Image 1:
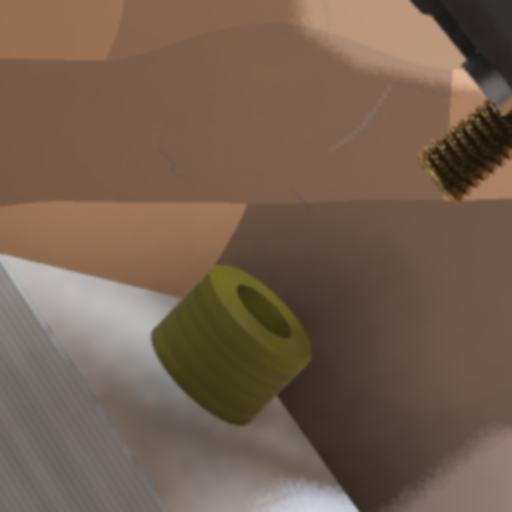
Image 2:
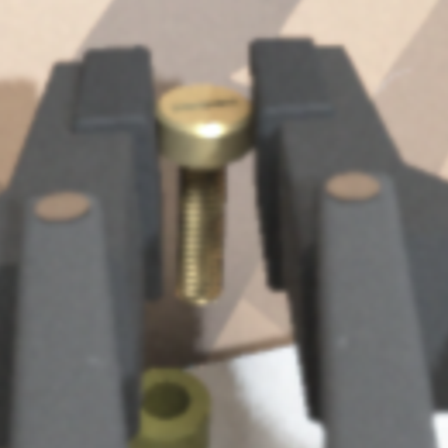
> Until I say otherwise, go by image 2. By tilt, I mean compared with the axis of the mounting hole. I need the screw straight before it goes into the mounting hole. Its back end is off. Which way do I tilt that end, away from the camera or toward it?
Toward the camera.
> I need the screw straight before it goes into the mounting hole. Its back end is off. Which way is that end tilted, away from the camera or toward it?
Away from the camera.
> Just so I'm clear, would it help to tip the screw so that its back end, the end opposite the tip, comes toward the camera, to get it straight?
Yes
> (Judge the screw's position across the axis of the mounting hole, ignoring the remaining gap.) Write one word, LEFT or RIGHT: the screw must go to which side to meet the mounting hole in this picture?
LEFT
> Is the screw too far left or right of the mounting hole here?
right
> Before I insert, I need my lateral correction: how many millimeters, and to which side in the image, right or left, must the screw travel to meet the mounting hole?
4 mm, left
